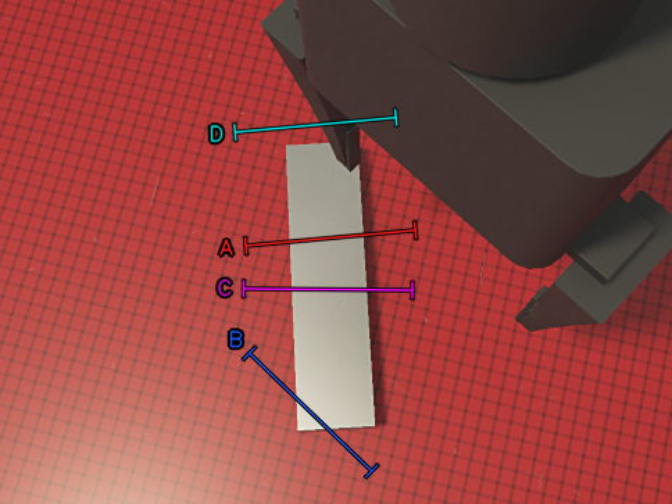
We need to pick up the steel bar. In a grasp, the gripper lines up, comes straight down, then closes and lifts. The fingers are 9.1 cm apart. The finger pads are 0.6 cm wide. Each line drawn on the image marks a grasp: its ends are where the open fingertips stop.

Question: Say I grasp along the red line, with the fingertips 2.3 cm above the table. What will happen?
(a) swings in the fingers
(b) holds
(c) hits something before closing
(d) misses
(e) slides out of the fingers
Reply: d
